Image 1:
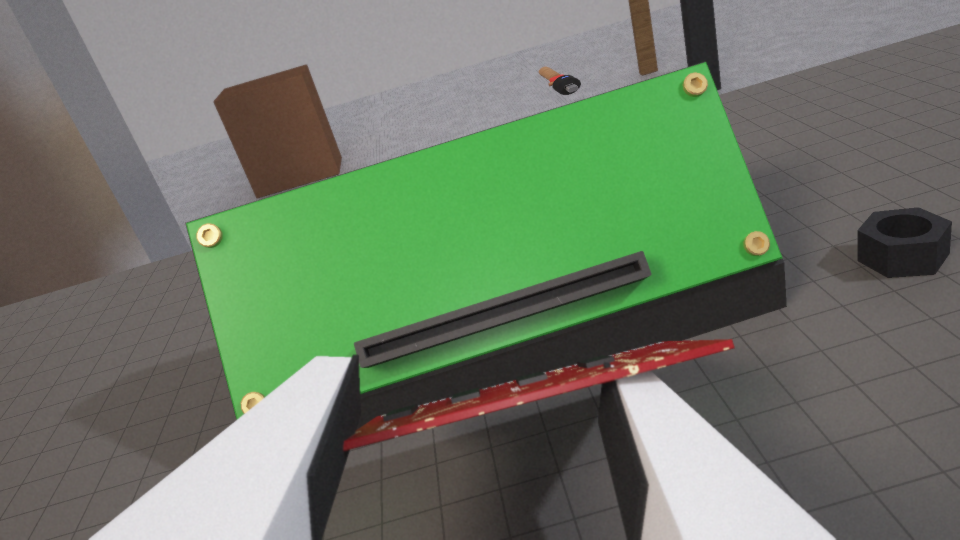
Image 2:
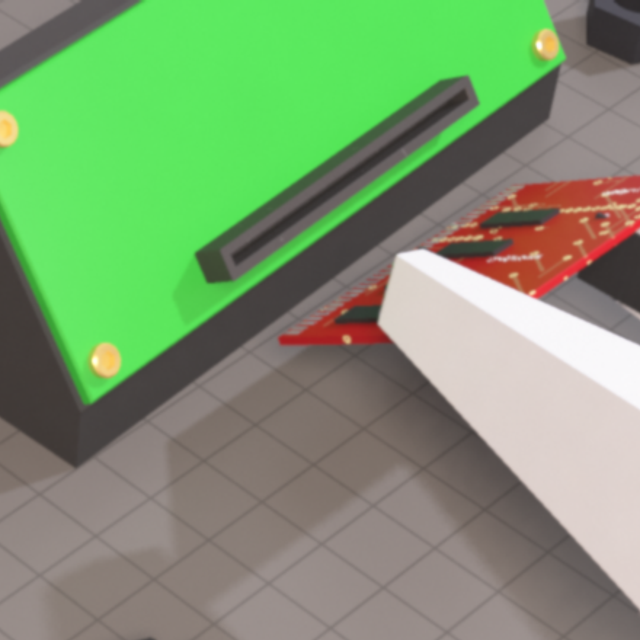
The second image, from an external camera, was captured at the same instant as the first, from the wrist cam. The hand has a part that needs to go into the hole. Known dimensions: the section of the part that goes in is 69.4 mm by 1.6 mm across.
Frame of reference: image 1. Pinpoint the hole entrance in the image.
(503, 308)

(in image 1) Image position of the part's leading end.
(521, 382)

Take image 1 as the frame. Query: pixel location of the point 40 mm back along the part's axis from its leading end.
(534, 393)

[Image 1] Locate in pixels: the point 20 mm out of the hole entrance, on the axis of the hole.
(505, 299)

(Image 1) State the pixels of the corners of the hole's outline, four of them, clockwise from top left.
(366, 347), (635, 261), (638, 270), (369, 356)

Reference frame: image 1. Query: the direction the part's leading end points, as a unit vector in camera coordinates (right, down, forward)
[0.00, 0.11, 0.99]

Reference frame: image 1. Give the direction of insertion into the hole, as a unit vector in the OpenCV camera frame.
[0.01, 0.15, 0.99]

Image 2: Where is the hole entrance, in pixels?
(355, 174)

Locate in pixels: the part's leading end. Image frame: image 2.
(399, 262)

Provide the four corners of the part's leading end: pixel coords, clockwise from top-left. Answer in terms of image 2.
(281, 334), (507, 188), (509, 195), (284, 342)

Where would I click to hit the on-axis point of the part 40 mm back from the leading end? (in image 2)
(570, 253)

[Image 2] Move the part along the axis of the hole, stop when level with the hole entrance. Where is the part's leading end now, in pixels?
(386, 264)

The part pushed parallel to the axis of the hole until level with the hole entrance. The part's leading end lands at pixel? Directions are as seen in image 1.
(521, 381)

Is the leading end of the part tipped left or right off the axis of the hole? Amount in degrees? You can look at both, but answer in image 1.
Left, 1°

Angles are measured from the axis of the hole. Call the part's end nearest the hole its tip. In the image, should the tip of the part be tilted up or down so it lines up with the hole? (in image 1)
down

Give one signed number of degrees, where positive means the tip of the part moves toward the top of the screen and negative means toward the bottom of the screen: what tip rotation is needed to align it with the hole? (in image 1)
-2

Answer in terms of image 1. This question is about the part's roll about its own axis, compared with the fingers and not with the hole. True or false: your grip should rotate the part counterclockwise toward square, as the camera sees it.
False

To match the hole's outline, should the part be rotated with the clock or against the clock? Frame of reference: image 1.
against

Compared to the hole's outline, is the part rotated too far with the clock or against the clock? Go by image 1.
with

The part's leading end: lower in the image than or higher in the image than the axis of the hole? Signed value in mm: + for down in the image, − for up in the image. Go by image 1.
17.6

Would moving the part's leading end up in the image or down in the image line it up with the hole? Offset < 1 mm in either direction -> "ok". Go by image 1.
Up
